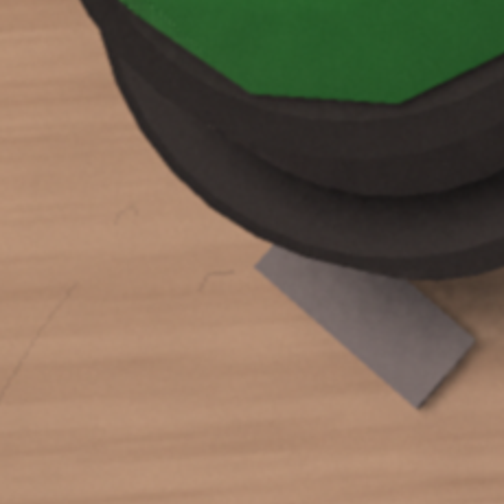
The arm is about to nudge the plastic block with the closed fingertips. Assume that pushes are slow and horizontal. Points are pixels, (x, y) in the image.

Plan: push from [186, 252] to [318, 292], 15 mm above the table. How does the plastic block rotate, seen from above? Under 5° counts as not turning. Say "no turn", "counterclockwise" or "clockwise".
no turn
